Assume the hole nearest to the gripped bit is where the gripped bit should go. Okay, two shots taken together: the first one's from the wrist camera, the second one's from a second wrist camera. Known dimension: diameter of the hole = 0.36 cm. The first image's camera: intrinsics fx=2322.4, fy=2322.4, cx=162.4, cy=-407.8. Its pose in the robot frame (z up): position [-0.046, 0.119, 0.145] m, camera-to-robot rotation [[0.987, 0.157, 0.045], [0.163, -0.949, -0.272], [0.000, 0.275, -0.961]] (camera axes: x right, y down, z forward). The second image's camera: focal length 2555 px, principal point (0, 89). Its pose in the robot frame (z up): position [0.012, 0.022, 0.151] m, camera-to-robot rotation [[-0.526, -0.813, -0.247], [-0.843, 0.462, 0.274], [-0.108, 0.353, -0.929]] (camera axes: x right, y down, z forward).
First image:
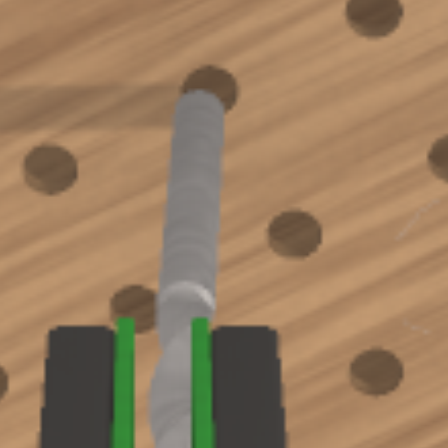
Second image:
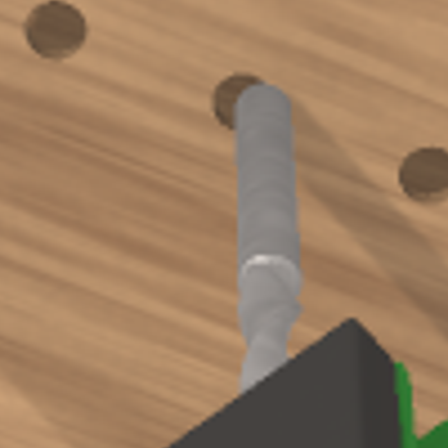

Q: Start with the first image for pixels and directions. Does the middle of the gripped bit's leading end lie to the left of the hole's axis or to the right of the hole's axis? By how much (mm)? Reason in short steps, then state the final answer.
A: Leading end at (199, 110), hole at (210, 91)
Gap along the axis ≈ 0.7 mm
Pushed straight in, it lands at (199, 104)
Its miss has a component of 11.2 px to the left
Scale that way ≈ 15.92 px/mm
Offset = 11.2 / 15.92 = 0.7 mm
So: Left, 0.7 mm
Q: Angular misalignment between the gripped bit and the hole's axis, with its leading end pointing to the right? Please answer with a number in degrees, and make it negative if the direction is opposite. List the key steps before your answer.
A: Leading end at (199, 110)
30 mm back along its center line: (179, 400)
If it were straight, that would be at (208, 403)
The difference has a component of 29.1 px to the left
At about 19.94 px/mm, that's 29.1 / 19.94 = 1.5 mm
Its tail end leans asin(1.5 / 30) = 3° that way, so its leading end points to the right
So: 3
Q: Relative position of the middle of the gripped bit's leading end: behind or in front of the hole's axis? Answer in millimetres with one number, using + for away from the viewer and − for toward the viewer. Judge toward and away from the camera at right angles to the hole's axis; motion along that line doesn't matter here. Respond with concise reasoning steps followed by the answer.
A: The first image: leading end at (199, 110), hole at (210, 91)
The second image: leading end at (263, 106), hole at (243, 103)
Let g be the gap along the axis, d the offset away from the first image's camera, and s the offset to the right in the first image
s ≈ -0.7 mm
In the first image it looks 1.1 mm out along the axis: 0.47 g + 0.88 d = 1.1
In the second image it looks 0.1 mm out along the axis: 0.36 g - 0.65 d - 0.67 s = 0.1
Solving: g = 0.6 mm, d = 0.9 mm
So: 0.9
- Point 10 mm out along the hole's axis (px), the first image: (213, 174)
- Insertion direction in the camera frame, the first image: [0.00, -0.28, 0.96]
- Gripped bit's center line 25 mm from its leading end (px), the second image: (271, 314)
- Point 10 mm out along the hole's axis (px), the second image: (239, 170)
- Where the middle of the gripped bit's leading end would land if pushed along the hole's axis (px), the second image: (263, 102)
